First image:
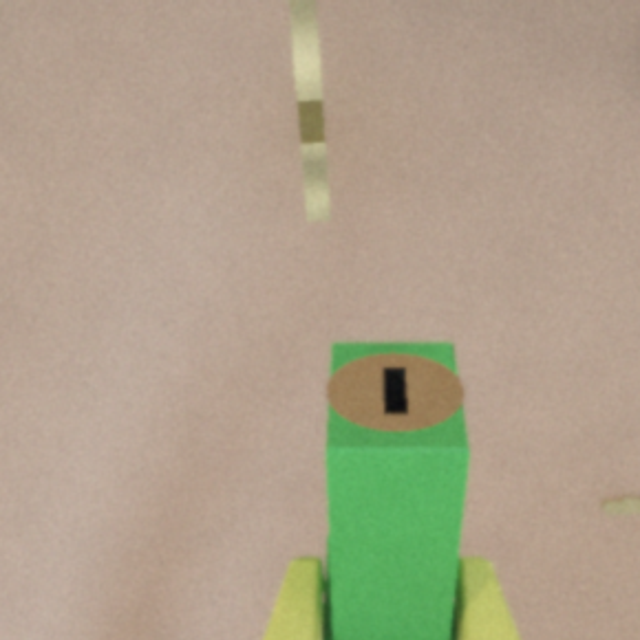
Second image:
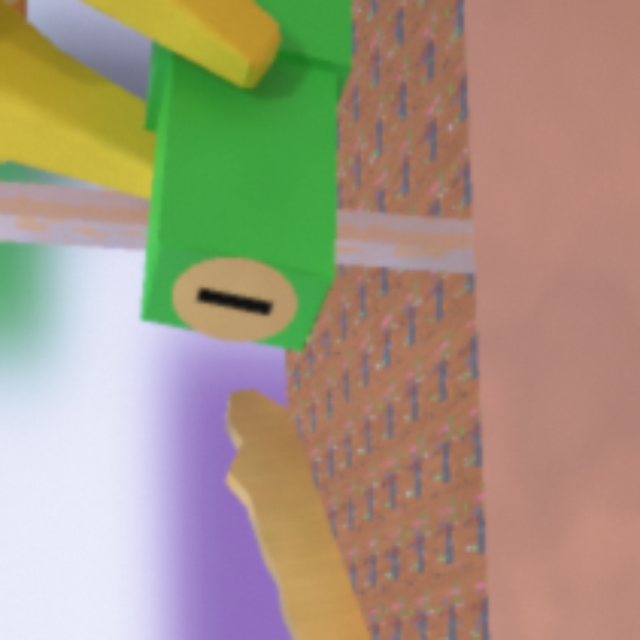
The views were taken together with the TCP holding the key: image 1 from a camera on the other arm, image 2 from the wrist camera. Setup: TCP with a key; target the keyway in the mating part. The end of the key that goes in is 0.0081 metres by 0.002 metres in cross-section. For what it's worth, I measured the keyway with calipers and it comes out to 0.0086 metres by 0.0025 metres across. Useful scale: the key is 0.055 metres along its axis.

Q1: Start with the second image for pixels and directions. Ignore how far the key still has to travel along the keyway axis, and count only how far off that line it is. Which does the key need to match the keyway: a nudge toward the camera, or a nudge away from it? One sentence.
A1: It needs a nudge away from the camera.
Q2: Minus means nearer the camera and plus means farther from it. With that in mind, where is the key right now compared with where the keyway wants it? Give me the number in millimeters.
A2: -7 mm
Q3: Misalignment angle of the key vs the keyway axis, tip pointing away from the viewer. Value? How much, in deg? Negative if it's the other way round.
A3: 0
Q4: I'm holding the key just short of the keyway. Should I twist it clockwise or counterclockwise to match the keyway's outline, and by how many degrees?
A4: Clockwise, 4 degrees.
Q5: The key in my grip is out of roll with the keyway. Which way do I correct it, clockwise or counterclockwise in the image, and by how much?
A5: Clockwise, by 4°.
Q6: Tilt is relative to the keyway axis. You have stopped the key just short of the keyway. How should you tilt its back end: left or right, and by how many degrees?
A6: Left, 18°
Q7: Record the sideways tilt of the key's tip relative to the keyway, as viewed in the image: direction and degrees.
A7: Left, 18°
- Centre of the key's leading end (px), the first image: x=318, y=219
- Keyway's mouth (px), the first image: x=395, y=390
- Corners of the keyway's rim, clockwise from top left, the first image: x=382, y=367, x=405, y=367, x=408, y=414, x=383, y=414
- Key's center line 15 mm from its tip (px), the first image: x=303, y=19
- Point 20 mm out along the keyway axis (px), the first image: x=401, y=194
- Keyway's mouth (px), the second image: x=234, y=301
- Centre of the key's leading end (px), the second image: x=240, y=396
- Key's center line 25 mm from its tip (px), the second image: x=313, y=611
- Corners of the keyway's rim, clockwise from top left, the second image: x=199, y=286, x=274, y=302, x=269, y=315, x=195, y=301
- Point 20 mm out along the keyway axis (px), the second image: x=227, y=451
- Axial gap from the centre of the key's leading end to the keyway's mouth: 18 mm
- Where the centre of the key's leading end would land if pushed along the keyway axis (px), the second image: x=246, y=258
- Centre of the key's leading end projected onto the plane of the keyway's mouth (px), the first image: x=325, y=392
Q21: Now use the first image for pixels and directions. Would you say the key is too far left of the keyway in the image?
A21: Yes
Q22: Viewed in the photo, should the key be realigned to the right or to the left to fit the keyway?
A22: Right
